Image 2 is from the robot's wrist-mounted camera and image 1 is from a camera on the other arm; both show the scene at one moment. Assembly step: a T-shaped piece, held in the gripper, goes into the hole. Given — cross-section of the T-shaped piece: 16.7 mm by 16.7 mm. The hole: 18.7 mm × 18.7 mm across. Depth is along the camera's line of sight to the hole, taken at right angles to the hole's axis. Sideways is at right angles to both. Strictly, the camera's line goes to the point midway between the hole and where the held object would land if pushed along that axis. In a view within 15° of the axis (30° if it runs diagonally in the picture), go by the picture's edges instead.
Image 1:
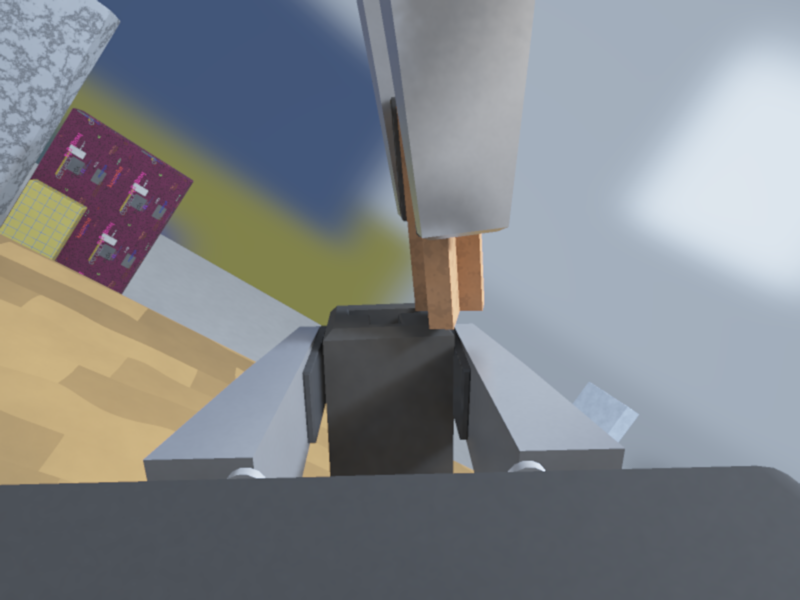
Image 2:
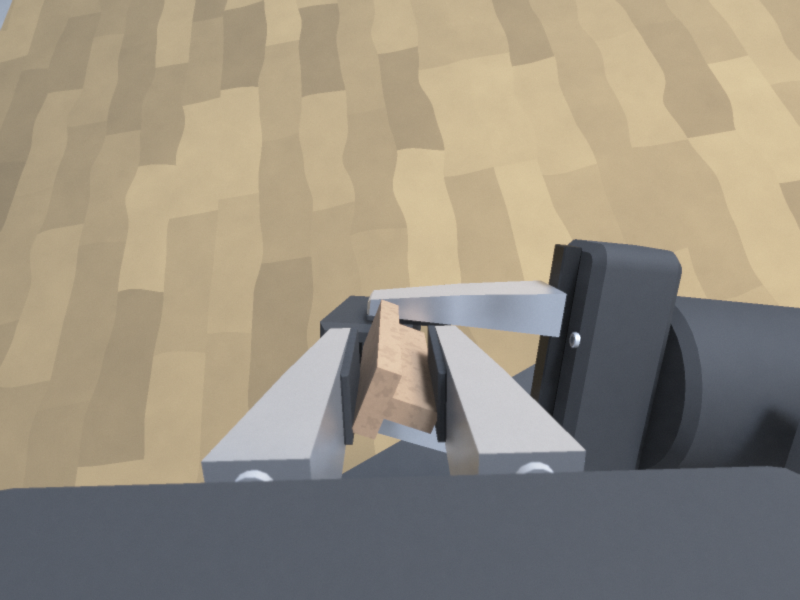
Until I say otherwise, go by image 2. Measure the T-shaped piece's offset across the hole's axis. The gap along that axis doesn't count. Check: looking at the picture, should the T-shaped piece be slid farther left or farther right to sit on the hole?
Farther left
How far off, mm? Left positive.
-3.1 mm
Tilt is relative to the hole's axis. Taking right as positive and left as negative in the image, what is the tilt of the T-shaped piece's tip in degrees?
-9°
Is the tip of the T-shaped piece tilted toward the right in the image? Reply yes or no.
no
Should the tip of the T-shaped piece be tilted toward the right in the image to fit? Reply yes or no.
yes
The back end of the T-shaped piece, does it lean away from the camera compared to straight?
Yes
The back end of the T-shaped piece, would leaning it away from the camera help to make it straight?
No
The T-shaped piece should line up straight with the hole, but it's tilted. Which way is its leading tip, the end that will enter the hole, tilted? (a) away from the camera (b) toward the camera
b
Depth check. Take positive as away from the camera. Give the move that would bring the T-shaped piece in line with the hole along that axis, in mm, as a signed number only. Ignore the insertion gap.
+17.3
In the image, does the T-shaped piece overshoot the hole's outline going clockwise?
Yes.
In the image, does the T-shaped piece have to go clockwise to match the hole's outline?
No.
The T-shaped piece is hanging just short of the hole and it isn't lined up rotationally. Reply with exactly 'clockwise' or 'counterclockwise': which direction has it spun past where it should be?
clockwise
